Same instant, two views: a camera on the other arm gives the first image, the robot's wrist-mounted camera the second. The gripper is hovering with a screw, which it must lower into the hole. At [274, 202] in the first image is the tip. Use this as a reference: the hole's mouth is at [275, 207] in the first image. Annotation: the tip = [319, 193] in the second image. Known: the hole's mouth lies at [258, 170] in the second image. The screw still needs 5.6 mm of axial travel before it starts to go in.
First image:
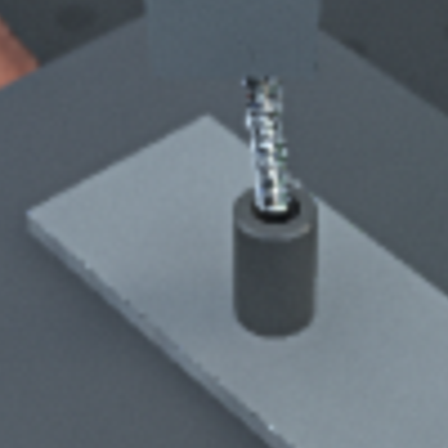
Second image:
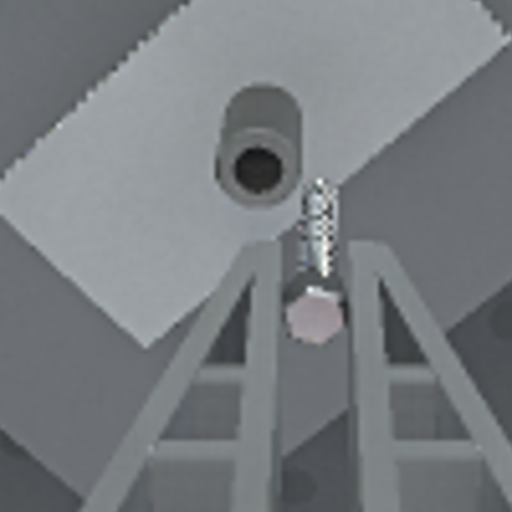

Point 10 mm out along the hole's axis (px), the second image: [253, 214]
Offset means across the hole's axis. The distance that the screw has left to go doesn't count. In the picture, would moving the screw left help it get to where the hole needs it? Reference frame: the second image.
Yes
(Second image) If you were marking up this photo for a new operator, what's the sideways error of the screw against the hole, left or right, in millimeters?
Right, 5.6 mm
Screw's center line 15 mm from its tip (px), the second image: [315, 282]
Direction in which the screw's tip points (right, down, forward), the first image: [0.11, 0.67, 0.74]
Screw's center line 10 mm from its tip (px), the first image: [265, 110]
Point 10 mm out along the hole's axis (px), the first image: [276, 121]
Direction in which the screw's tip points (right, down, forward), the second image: [0.02, -0.49, 0.87]
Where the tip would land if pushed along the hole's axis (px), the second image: [318, 170]
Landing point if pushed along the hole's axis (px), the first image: [273, 249]
